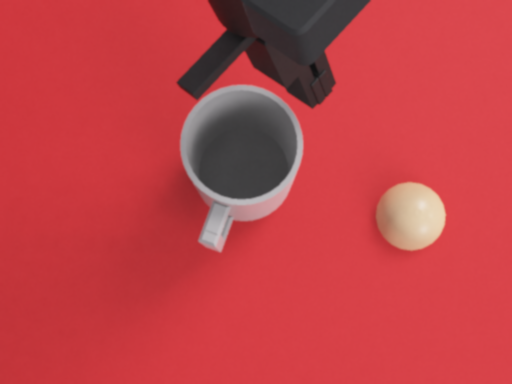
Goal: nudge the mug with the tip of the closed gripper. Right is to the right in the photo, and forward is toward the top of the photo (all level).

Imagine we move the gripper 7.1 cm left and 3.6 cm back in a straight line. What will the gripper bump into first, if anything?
Nothing
